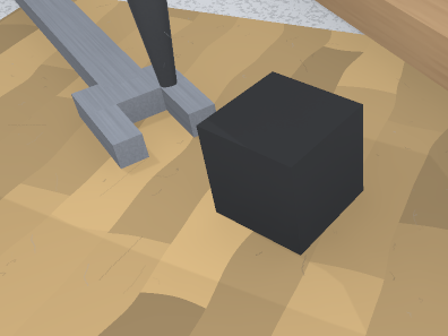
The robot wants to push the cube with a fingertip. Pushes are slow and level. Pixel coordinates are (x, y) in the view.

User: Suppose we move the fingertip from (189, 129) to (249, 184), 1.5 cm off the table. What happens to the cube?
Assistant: It slides, and turns counterclockwise by about 45° (seen from above).
